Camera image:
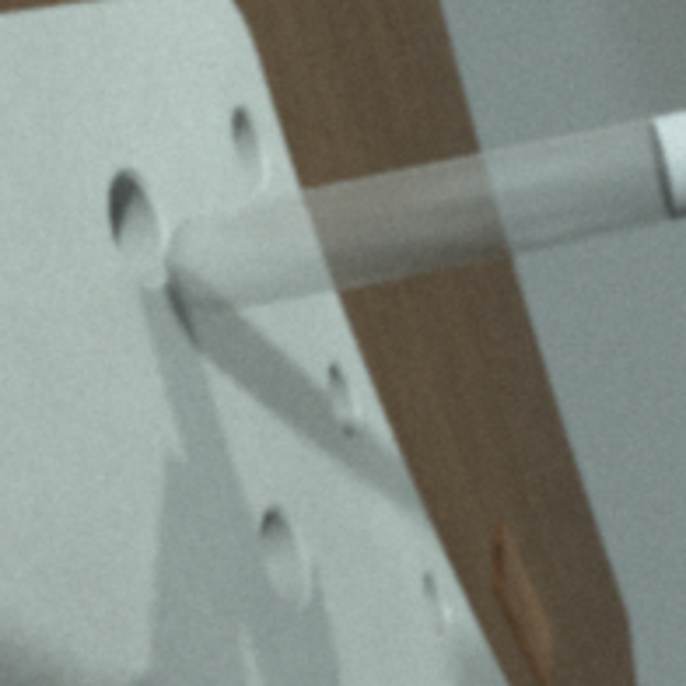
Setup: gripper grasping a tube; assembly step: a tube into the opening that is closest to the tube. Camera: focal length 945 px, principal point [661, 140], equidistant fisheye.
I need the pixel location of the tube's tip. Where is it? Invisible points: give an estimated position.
[170, 270]

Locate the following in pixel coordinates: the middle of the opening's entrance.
[141, 228]

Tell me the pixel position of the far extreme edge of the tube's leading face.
[178, 267]

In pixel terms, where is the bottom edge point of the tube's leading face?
[175, 292]

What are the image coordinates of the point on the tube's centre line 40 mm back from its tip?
[647, 172]

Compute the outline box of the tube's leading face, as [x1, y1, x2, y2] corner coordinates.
[160, 248, 179, 293]

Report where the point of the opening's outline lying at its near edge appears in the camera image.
[116, 234]

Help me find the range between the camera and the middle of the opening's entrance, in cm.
8.1 cm

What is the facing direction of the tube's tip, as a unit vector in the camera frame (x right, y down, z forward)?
[-0.97, 0.20, -0.13]

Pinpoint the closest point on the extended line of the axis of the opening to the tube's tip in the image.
[153, 224]

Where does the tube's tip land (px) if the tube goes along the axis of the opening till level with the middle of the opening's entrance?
[157, 274]

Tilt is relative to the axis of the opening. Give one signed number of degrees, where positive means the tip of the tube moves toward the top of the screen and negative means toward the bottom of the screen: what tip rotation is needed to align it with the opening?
-4

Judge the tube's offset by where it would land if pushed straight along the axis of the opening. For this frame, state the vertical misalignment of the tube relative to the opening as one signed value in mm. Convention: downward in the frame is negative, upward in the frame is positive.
-4.0 mm

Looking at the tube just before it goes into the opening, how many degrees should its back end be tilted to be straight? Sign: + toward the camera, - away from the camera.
+3°

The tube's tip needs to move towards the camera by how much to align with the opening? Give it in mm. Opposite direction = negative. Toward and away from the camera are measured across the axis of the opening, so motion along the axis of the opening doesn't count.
0.6
